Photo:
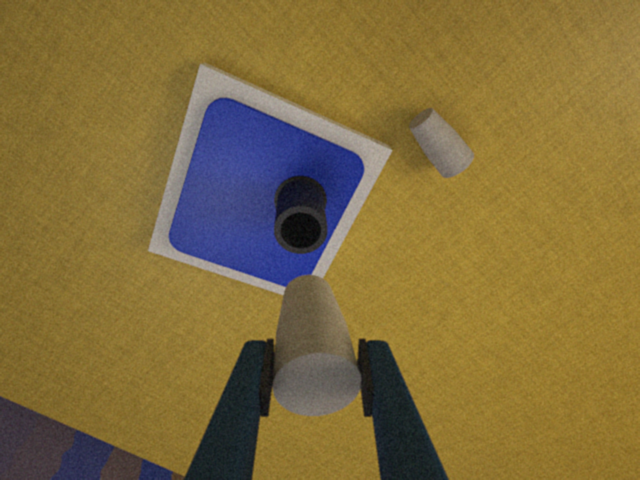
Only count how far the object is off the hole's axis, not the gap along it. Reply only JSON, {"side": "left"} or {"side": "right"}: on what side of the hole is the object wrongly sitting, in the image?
{"side": "right"}
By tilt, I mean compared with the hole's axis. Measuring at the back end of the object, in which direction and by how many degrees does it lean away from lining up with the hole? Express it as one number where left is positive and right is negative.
-2.4°
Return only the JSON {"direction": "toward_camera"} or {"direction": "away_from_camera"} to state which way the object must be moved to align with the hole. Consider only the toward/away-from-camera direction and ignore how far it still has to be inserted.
{"direction": "away_from_camera"}
